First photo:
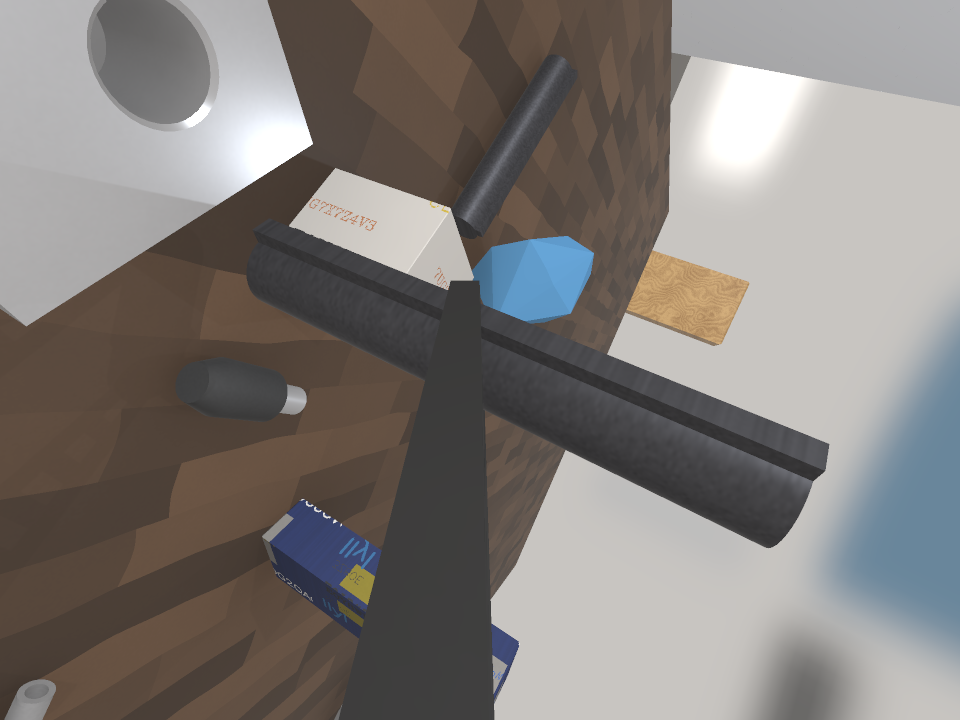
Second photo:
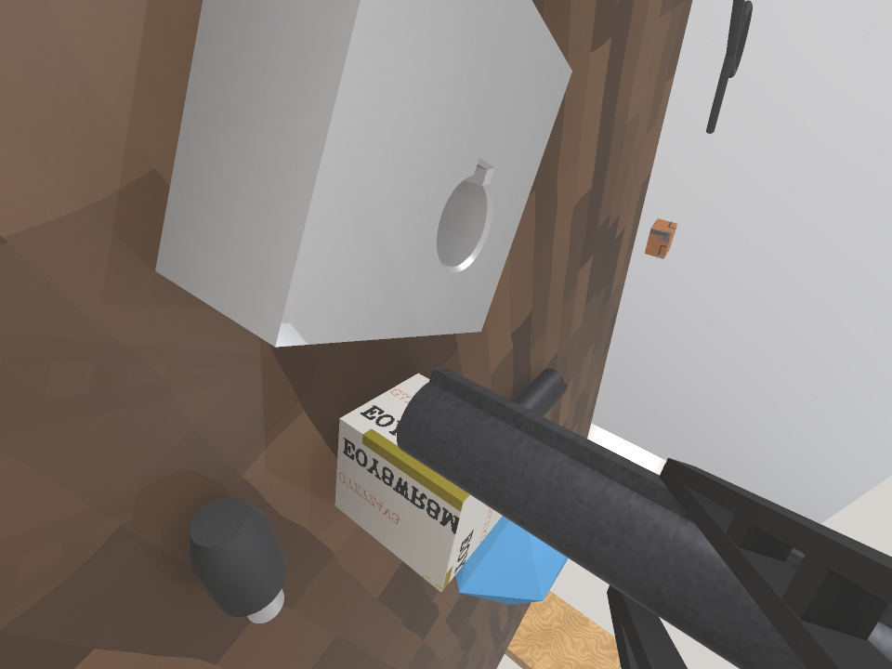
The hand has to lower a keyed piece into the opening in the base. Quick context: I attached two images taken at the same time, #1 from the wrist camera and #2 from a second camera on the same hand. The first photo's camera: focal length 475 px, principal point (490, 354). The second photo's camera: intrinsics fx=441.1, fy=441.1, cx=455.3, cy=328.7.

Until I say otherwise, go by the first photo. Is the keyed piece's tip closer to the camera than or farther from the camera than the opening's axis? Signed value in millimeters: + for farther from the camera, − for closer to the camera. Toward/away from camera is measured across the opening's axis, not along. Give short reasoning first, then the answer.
The first photo: tip at (280, 267), opening at (160, 63)
The second photo: tip at (423, 415), opening at (466, 225)
Let g be the gap along the axis, d the offset away from the first photo's camera, and s the offset downward in the first photo
s ≈ 22.2 mm
In the first photo it looks 19.0 mm out along the axis: 0.52 g + 0.82 d - 0.21 s = 19.0
In the second photo it looks 2.8 mm out along the axis: 0.86 g + 0.33 d - 0.38 s = 2.8
Solving: g = 2.6 mm, d = 27.2 mm
Final answer: 27.2
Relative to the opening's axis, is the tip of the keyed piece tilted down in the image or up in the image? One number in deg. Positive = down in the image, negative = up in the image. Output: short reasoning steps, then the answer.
Tip at (280, 267)
50 mm back along its center line: (513, 371)
If it were straight, that would be at (513, 374)
The difference has a component of 3.1 px up in the image
At about 6.43 px/mm, that's 3.1 / 6.43 = 0.5 mm
Its rear end leans asin(0.5 / 50) = 1° that way, so its tip points down in the image
Final answer: 1
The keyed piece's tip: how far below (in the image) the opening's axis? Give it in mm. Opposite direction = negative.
22.2
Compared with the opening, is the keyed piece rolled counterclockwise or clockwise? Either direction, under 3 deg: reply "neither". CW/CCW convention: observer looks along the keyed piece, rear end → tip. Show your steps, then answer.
Across its tip, its midline runs from (250, 290) to (308, 246)
Matched to the opening, that would run from (251, 290) to (307, 245)
So it's rolled about 1° clockwise
Final answer: neither
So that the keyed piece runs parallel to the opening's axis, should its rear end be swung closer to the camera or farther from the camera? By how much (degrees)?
1 deg farther
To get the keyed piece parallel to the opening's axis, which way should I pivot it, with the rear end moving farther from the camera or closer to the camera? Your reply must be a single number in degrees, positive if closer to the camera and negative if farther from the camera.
-1
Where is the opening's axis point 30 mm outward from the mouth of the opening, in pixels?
(333, 115)
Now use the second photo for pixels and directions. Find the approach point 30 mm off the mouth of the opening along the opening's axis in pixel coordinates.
(645, 284)
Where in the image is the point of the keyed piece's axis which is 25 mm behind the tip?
(545, 486)
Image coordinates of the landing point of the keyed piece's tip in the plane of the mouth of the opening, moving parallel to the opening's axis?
(411, 408)
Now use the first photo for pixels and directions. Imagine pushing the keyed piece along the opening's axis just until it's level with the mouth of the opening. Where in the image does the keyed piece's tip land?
(270, 262)
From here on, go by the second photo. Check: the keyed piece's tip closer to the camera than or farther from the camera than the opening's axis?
Farther
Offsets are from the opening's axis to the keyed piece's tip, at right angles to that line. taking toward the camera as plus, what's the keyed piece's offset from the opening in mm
-9.9 mm
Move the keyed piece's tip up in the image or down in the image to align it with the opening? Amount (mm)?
33.5 mm up
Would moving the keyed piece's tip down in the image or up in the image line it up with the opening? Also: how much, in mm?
33.5 mm up
